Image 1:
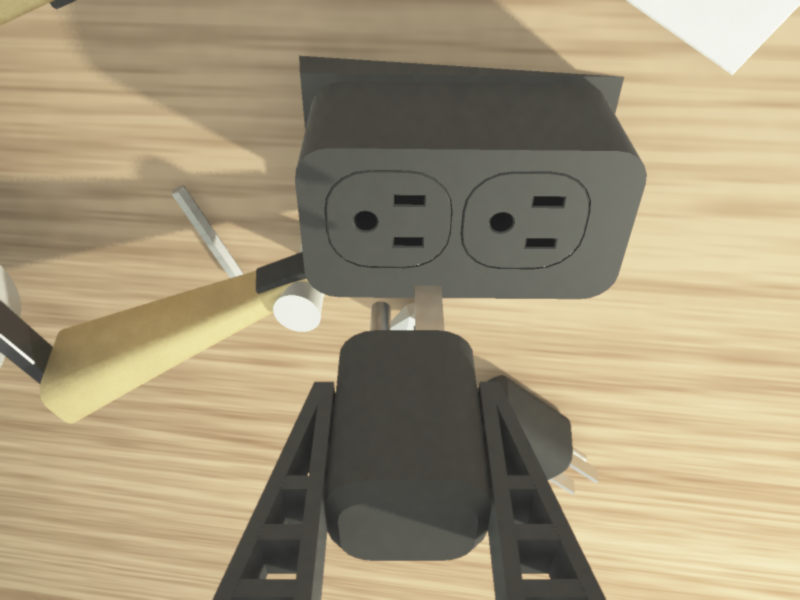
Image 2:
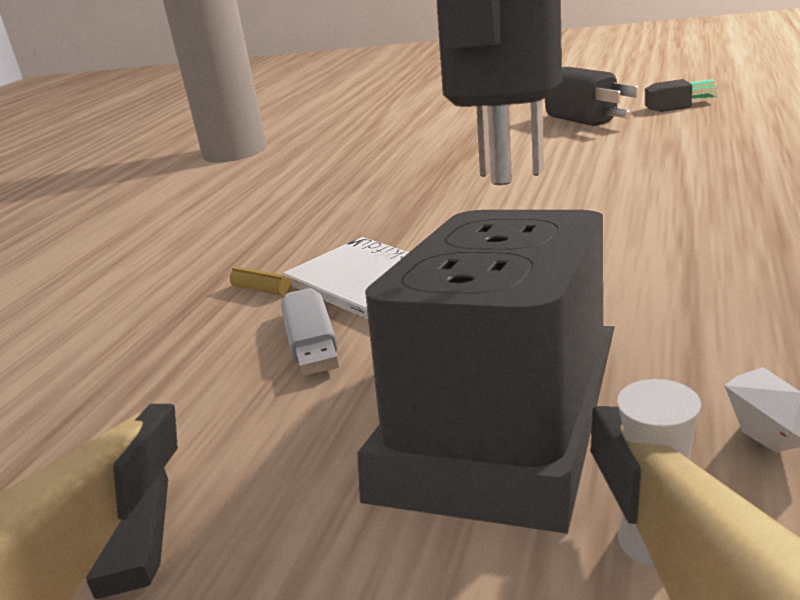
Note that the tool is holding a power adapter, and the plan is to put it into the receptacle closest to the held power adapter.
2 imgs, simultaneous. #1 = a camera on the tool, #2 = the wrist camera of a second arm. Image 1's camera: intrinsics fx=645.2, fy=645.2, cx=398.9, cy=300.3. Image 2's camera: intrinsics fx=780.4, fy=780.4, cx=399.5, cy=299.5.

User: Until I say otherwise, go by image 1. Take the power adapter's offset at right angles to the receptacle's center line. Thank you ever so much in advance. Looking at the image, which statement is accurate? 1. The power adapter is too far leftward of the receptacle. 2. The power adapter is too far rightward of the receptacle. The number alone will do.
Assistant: 2
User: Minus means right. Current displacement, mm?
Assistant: -4.3 mm
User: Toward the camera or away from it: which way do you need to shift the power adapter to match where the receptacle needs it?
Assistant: Toward
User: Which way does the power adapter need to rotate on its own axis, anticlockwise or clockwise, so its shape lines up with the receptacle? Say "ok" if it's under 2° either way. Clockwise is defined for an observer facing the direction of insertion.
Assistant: ok
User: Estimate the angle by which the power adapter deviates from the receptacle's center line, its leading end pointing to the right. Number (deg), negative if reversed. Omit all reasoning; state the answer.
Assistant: 0
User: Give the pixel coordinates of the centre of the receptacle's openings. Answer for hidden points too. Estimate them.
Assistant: (388, 222)
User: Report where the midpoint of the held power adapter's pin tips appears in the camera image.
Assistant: (405, 307)
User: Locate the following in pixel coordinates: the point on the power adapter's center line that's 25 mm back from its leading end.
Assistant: (406, 386)
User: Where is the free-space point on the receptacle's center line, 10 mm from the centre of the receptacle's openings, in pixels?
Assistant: (387, 245)
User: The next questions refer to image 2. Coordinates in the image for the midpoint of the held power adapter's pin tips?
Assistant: (507, 178)
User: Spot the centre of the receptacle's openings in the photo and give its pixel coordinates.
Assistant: (467, 271)
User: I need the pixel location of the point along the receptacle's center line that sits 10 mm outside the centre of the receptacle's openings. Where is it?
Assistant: (465, 231)
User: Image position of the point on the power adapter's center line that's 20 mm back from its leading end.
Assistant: (503, 90)
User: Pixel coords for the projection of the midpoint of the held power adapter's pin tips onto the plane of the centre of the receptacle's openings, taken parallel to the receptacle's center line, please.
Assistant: (511, 266)
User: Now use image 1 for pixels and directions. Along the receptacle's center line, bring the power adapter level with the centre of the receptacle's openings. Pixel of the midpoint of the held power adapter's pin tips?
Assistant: (404, 252)
